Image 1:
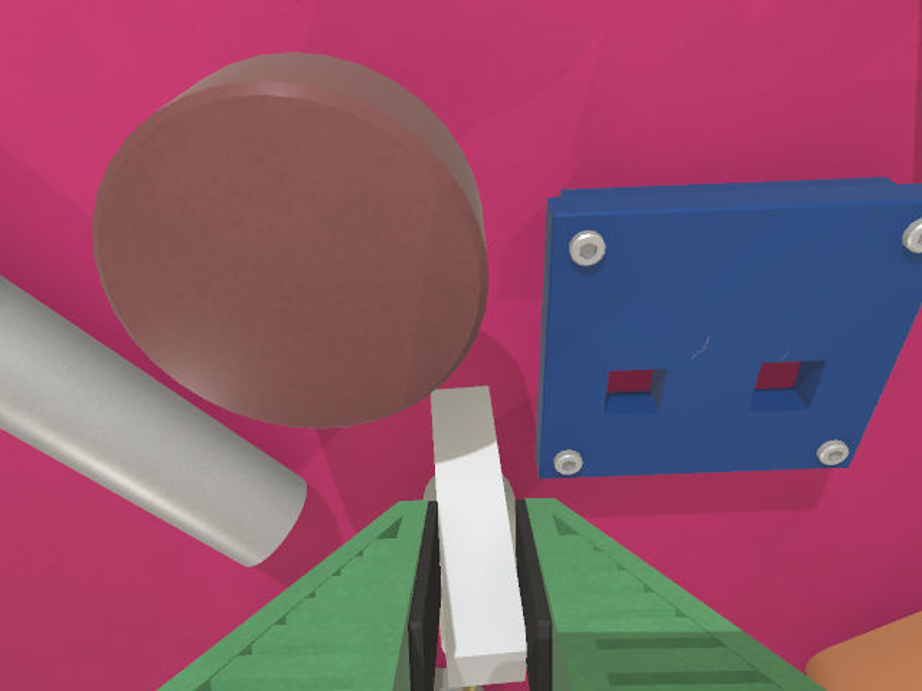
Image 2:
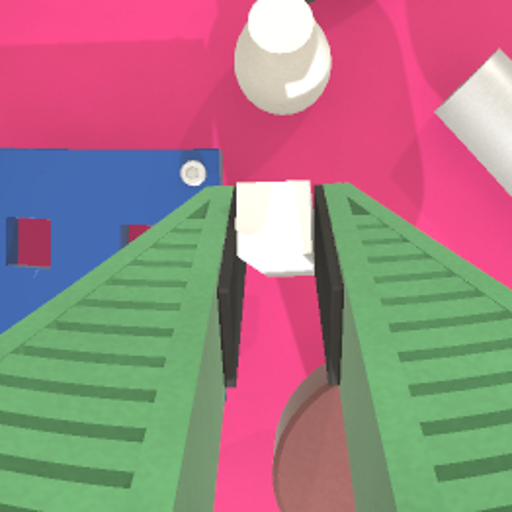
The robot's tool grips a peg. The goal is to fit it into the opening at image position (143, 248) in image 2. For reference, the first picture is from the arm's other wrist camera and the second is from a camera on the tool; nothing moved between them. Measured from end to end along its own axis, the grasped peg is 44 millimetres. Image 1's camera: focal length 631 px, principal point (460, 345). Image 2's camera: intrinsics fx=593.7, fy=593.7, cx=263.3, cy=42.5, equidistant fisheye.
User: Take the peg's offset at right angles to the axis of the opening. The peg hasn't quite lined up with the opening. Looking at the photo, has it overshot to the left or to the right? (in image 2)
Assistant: It has overshot to the right.

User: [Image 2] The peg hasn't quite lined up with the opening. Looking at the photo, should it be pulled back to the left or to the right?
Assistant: It should be pulled back to the left.

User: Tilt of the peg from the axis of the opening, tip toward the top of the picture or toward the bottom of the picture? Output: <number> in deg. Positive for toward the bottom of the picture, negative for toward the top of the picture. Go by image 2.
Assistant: 8.4

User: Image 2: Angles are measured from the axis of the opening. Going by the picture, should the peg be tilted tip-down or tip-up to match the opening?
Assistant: tip-up

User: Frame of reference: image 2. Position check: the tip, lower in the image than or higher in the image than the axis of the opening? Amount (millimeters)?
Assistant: 0 mm

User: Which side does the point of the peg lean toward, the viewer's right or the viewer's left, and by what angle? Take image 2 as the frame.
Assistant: The viewer's right, 3.3°

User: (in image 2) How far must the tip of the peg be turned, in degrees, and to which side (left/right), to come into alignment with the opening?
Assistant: 3.3 degrees, left

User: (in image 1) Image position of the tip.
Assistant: (460, 407)

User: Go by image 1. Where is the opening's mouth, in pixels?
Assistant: (634, 392)

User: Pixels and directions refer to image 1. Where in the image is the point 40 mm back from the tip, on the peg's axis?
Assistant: (483, 634)

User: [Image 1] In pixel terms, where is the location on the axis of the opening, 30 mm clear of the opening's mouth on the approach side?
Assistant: (685, 524)

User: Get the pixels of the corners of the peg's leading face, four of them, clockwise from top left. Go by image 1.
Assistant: (430, 390), (488, 385), (488, 423), (433, 427)

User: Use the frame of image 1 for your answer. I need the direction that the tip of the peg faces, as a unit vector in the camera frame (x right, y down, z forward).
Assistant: [-0.08, -0.68, 0.73]

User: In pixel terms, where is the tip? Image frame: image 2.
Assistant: (291, 252)

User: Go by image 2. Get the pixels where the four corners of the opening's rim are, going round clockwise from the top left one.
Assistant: (120, 224), (166, 225), (167, 272), (120, 271)

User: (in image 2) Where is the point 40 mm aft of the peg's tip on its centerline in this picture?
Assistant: (275, 222)

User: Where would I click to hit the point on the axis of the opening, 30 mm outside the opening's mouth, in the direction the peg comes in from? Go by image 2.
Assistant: (100, 252)

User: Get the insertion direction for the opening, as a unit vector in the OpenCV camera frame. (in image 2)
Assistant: [0.04, 0.31, 0.95]

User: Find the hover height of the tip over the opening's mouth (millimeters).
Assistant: 3 mm

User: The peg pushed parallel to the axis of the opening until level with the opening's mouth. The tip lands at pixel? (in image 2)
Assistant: (291, 251)

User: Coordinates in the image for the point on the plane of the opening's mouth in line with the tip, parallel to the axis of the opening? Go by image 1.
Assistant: (459, 396)

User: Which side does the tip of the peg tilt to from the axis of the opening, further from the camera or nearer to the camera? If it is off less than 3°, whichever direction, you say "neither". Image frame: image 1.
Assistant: nearer

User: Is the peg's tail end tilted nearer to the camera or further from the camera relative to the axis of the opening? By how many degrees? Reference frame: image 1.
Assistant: further, 8.9°
